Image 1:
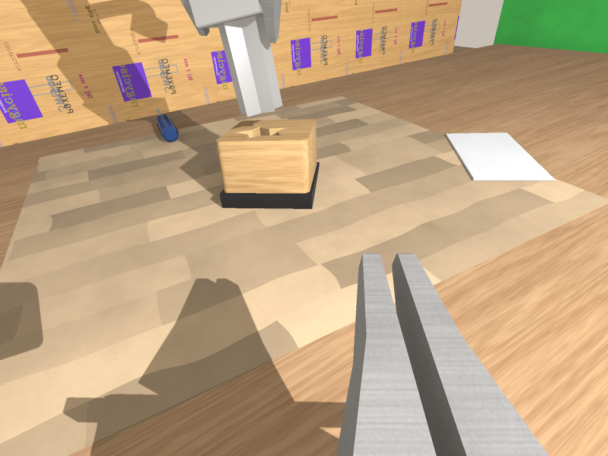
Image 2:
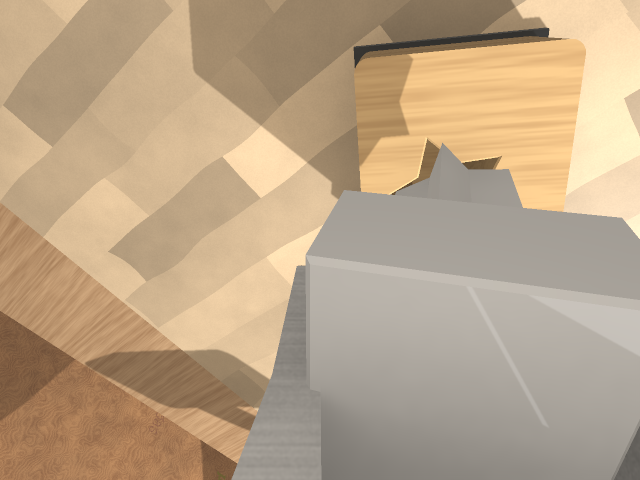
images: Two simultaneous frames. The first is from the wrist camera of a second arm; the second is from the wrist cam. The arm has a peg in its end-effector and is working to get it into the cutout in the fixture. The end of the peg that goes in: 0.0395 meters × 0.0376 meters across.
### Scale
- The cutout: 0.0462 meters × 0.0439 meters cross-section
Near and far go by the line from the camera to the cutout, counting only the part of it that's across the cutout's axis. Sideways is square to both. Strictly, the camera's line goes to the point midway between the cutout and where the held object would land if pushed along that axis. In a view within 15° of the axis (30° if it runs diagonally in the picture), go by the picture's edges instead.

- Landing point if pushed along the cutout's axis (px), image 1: [263, 130]
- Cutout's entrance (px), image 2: [445, 195]
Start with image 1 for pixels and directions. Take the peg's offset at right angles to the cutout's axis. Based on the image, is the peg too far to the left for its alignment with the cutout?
No
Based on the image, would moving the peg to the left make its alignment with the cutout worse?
No
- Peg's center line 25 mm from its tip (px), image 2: [453, 225]
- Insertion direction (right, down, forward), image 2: [0.12, -0.43, 0.90]
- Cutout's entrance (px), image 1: [261, 131]
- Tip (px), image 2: [453, 197]
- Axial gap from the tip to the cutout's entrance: 17 mm
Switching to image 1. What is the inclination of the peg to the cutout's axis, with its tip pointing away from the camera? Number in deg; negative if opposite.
-1
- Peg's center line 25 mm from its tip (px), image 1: [254, 81]
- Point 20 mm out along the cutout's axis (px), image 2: [453, 213]
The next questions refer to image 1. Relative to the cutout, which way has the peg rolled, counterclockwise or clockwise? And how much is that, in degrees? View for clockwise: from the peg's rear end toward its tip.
6 degrees clockwise
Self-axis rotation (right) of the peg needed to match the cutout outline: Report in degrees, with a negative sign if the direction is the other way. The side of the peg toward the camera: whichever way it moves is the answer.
6
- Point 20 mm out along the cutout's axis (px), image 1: [259, 109]
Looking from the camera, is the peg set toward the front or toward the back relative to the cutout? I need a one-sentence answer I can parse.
It is set toward the back.
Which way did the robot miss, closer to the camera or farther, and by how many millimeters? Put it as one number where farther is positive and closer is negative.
+5 mm
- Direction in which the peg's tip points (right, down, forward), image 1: [0.18, 0.86, 0.48]
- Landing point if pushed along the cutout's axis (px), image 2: [447, 182]
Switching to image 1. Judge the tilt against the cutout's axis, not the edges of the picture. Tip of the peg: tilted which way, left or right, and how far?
8° to the right
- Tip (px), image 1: [261, 111]
